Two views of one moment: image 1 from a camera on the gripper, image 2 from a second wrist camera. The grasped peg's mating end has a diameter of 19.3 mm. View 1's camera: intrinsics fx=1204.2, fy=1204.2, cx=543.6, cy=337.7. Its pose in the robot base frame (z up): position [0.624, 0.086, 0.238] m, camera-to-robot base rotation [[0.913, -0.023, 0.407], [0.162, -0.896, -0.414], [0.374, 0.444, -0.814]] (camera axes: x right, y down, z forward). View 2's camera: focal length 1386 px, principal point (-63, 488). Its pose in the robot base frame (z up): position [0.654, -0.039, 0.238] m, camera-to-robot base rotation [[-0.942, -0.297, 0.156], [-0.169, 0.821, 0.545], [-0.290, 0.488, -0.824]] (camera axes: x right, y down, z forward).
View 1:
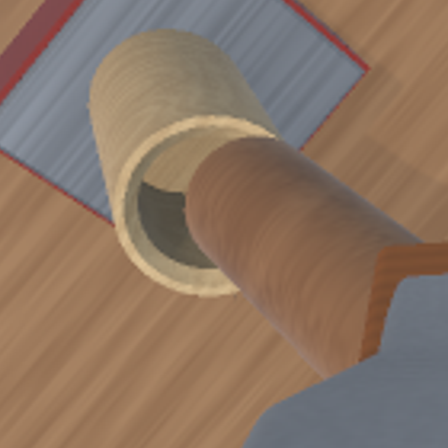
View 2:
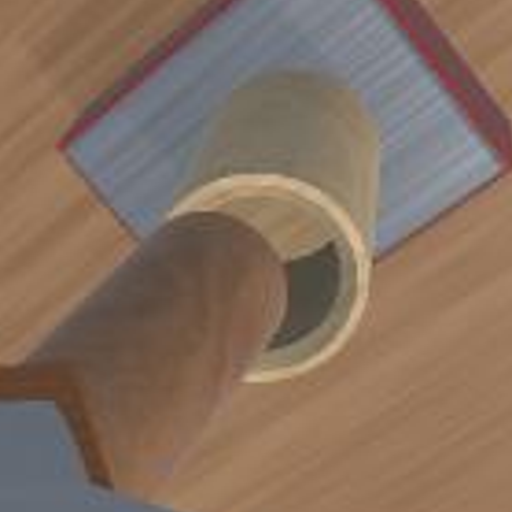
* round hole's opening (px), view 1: (214, 208)
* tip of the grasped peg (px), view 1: (253, 203)
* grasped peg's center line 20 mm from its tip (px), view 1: (308, 251)
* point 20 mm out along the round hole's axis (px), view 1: (238, 265)
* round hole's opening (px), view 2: (254, 281)
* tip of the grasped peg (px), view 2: (208, 288)
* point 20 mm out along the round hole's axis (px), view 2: (236, 348)
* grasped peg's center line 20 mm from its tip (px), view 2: (153, 352)
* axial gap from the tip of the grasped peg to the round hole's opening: 0.0019 m
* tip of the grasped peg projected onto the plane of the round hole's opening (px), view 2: (210, 282)
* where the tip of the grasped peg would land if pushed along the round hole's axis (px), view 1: (251, 198)
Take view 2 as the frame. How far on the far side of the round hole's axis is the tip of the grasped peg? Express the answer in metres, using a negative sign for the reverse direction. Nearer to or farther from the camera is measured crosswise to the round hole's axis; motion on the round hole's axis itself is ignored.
+0.0016
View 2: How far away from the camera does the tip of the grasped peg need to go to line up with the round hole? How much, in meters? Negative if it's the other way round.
-0.0016
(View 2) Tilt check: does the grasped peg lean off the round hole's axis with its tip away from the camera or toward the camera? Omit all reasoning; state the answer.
toward
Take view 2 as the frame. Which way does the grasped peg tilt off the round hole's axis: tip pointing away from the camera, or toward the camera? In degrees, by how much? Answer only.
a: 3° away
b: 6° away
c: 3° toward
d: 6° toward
c
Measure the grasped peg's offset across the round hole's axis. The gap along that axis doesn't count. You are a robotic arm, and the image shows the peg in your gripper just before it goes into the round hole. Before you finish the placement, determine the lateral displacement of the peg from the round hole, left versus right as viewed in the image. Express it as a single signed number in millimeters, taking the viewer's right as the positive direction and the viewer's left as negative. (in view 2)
-5.0 mm
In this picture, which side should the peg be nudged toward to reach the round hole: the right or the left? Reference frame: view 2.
It should be nudged toward the right.
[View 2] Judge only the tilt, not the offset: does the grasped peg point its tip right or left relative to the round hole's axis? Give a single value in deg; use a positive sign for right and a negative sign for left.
+10
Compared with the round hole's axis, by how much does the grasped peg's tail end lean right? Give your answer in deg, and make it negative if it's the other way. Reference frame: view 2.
-10
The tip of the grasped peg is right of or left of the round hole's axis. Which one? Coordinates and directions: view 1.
right
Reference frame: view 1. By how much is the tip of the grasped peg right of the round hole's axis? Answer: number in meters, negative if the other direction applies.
+0.0052
